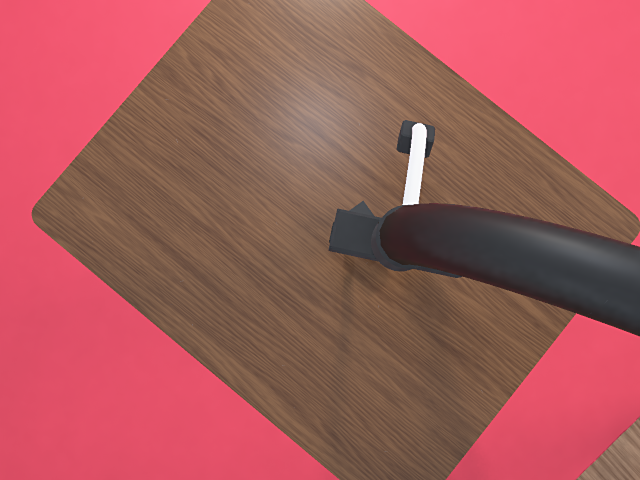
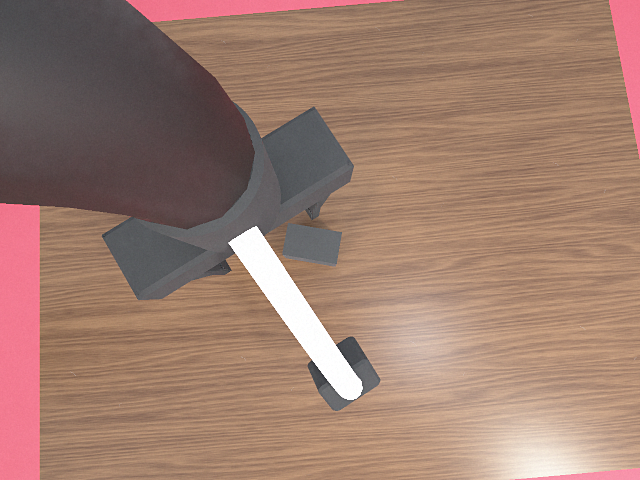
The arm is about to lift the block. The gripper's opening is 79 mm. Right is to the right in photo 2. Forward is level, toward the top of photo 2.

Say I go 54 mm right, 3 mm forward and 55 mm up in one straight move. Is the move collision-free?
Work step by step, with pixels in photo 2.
Path of the gripper's tip: (267, 237) to (332, 222)
Height above the table: 28 mm to 83 mm
Nothing is in the way.
Answer: Yes.
